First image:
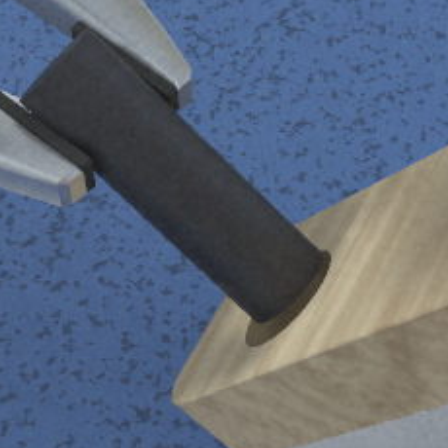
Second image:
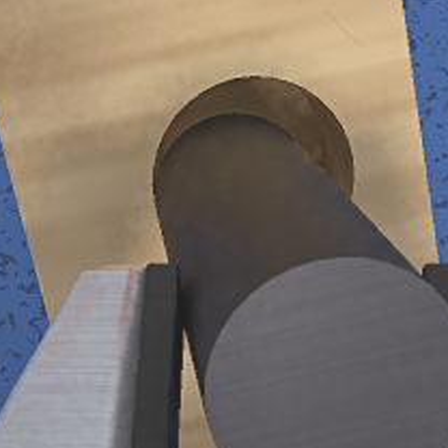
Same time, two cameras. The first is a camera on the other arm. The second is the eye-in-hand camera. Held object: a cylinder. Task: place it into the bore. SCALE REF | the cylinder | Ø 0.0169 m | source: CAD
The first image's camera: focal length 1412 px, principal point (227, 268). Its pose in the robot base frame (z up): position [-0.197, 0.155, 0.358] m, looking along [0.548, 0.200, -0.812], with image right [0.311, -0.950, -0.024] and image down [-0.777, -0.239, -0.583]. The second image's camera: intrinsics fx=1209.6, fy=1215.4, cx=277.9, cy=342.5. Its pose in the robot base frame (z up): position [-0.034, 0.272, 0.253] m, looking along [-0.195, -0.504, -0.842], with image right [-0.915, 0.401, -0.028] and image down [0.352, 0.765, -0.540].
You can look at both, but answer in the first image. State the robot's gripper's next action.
Swing the cylinder's rear end 3 deg down in the image, pivoting on its tip. Move the cylinder 2 mm towards the camera. Then guide it straight in.
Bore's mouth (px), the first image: (287, 298)
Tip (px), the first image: (288, 287)
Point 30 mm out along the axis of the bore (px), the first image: (159, 187)
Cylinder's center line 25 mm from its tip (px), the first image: (187, 190)
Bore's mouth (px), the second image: (254, 180)
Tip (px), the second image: (234, 194)
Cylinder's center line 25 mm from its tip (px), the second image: (268, 257)
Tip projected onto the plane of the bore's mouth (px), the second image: (234, 193)
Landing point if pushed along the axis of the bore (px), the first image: (290, 288)
